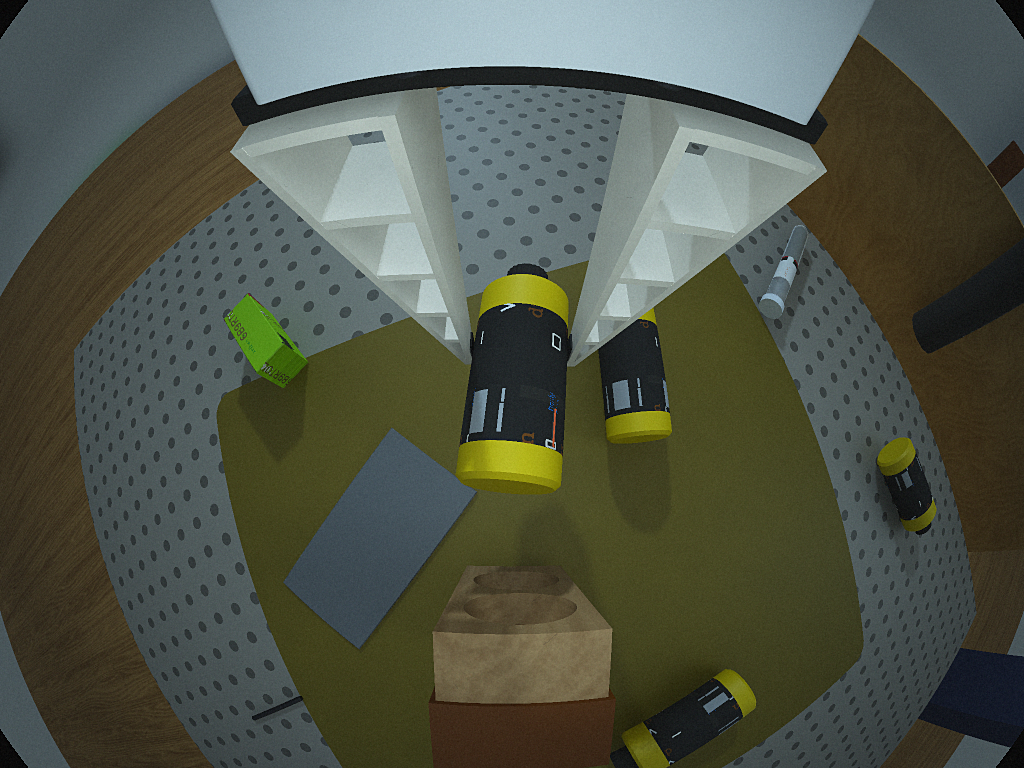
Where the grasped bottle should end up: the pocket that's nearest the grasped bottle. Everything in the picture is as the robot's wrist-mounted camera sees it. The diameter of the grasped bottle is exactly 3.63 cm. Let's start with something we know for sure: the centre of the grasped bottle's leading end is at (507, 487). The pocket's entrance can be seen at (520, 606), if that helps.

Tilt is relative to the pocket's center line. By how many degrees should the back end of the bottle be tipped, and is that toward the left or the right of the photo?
5°, toward the left.

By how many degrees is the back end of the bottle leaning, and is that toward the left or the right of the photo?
5°, toward the right.

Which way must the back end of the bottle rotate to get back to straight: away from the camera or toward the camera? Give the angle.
Toward the camera, 7°

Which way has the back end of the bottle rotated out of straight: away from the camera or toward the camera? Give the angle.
Away from the camera, 7°

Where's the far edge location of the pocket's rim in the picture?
(519, 593)

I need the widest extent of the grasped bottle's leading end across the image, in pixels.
94 px

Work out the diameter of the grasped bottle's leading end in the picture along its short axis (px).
13 px

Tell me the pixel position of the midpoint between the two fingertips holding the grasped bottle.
(520, 358)

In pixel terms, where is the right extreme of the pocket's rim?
(576, 605)

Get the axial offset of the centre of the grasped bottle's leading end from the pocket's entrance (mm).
42.6 mm

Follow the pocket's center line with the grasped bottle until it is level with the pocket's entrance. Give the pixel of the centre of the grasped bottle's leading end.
(507, 607)
